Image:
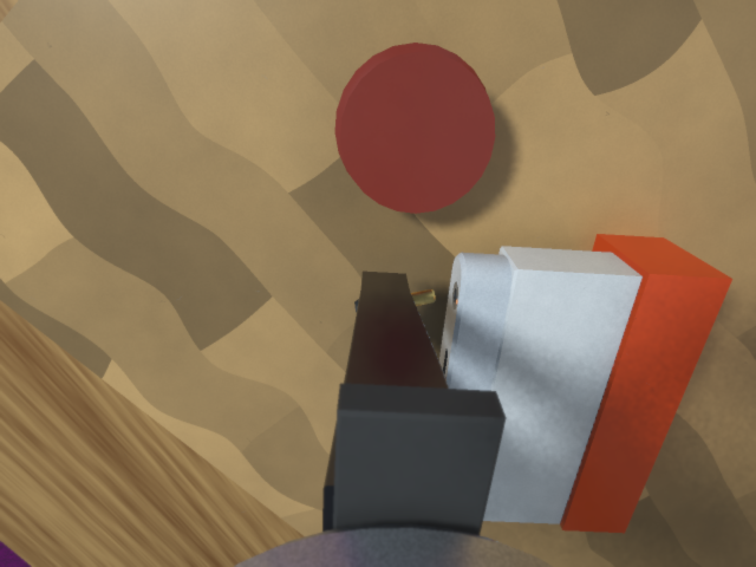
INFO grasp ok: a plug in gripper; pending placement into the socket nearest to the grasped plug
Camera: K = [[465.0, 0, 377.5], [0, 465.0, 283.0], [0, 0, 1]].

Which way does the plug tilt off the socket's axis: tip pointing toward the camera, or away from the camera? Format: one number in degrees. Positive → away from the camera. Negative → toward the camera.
-6
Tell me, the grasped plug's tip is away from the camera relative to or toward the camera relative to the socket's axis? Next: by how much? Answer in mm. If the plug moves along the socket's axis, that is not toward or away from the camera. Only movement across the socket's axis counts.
Can't tell exactly from this view: somewhere between 7.0 mm toward and 4.0 mm away. A closer look or another angle would help.
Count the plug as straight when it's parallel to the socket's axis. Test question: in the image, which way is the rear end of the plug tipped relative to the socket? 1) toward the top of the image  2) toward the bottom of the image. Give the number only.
2
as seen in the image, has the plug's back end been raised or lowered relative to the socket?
it's been lowered.
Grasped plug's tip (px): (434, 295)
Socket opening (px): (455, 295)
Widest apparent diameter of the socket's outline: 15 px
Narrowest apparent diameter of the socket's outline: 3 px
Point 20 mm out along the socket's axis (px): (406, 292)
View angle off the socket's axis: 79 degrees
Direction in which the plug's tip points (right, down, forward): [0.98, -0.19, -0.06]
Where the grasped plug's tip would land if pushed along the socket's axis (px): (457, 296)
